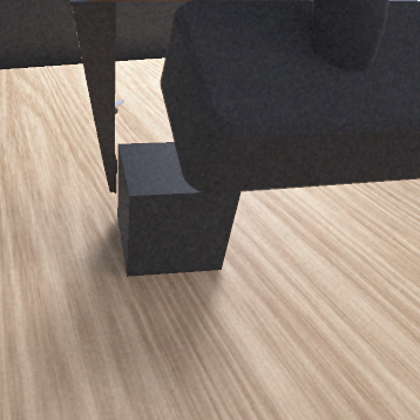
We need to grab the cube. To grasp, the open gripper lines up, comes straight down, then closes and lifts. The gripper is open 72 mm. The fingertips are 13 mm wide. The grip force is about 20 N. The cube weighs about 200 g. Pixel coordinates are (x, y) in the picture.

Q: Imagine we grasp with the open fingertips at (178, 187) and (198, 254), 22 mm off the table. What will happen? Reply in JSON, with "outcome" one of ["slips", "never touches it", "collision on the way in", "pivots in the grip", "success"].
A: {"outcome": "success"}
